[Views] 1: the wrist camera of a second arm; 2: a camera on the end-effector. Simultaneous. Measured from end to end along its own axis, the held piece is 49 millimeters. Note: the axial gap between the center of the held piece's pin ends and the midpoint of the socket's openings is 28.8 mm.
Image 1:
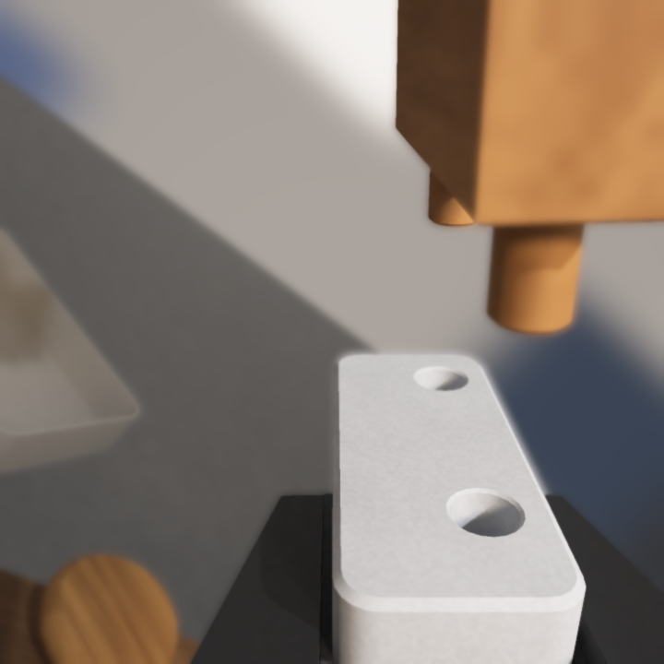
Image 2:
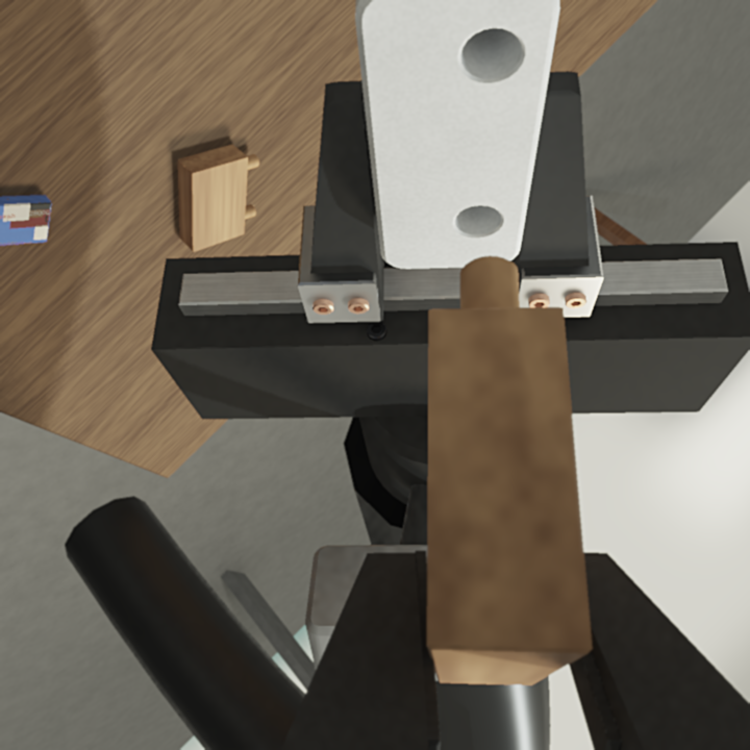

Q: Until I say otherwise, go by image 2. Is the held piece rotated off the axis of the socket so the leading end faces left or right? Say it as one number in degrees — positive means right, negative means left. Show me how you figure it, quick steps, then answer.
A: Leading end at [483, 334]
30 mm back along its center line: [489, 526]
If it were straight, that would be at [494, 524]
The difference has a component of 4.8 px left
At about 7.37 px/mm, that's 4.8 / 7.37 = 0.7 mm
Its rear end leans asin(0.7 / 30) = 1° that way, so its leading end points right
So: +1
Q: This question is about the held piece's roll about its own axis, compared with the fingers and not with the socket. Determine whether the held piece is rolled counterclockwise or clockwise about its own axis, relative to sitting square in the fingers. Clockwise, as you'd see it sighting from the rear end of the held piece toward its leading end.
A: Counterclockwise
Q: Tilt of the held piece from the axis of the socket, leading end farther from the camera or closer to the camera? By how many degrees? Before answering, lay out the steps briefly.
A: If it were straight, the held piece would be seen about 60° from end-on
It's seen about 61° from end-on
Its rear end leans 61 - 60 = 1° farther from the camera, so its leading end points closer to the camera
So: Closer, 1°
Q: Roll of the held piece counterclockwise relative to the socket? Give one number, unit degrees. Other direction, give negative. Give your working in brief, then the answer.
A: Across its leading end, its midline runs from [459, 335] to [507, 334]
Matched to the socket, that would run from [459, 334] to [507, 334]
So it's rolled about 1° counterclockwise
So: +1
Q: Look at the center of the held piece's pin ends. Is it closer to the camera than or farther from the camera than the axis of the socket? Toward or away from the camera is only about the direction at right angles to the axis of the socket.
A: Farther
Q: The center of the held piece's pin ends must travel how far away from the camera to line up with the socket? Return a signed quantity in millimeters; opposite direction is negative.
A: -9.1
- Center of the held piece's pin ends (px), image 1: [482, 260]
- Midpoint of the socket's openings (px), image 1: [459, 433]
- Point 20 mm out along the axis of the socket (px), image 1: [470, 304]
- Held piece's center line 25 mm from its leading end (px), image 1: [500, 23]
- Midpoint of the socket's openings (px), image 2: [484, 150]
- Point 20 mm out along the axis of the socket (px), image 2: [490, 251]
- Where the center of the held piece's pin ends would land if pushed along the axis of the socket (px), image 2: [475, 189]
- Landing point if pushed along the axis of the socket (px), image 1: [464, 469]
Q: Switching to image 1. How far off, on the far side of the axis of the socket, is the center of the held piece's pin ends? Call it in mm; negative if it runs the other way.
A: -9.2
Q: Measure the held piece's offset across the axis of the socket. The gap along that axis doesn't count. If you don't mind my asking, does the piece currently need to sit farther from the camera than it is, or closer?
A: farther
